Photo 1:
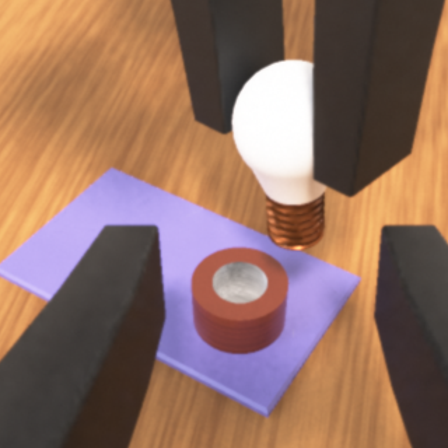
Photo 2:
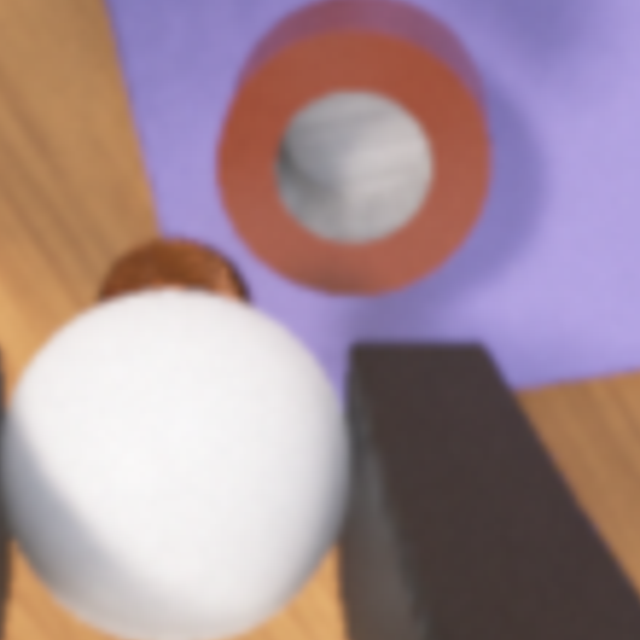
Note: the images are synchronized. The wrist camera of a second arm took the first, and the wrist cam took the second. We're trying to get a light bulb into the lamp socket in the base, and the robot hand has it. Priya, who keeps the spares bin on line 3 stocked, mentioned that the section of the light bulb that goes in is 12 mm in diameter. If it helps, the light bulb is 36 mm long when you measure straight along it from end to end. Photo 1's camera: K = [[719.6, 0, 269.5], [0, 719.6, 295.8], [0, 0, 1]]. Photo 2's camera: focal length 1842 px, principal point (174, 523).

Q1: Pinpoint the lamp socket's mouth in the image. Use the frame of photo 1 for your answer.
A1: (239, 282)
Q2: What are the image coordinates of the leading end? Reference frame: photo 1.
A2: (296, 233)
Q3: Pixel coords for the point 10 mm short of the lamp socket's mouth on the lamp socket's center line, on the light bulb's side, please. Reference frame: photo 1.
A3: (240, 252)
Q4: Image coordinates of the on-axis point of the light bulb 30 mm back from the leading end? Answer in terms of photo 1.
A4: (292, 102)
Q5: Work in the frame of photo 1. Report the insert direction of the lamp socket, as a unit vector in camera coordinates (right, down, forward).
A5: [-0.04, 0.65, 0.76]
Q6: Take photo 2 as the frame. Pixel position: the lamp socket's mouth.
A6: (352, 168)
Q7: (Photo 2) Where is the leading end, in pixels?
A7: (174, 308)
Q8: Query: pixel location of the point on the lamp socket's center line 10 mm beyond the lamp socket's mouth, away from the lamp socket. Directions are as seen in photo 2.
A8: (347, 210)
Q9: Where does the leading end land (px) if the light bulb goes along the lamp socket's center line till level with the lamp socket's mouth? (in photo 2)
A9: (205, 207)
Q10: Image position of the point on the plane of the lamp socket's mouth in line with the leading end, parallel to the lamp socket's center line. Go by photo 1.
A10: (289, 301)
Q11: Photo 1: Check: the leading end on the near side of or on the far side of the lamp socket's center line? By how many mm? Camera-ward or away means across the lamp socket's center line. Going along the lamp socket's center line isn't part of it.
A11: near side, 5.1 mm
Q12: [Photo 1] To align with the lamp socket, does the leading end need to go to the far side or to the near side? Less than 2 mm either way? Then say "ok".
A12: far side
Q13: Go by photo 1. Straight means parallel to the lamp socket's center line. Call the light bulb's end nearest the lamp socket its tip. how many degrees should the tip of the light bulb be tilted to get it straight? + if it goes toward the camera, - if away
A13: -5°
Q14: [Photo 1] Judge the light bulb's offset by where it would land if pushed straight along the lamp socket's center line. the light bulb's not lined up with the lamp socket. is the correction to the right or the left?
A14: to the left
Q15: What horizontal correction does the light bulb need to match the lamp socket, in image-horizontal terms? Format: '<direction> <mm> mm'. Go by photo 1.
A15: left 11.7 mm
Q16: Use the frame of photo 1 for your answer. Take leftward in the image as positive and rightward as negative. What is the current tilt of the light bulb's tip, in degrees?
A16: -5°
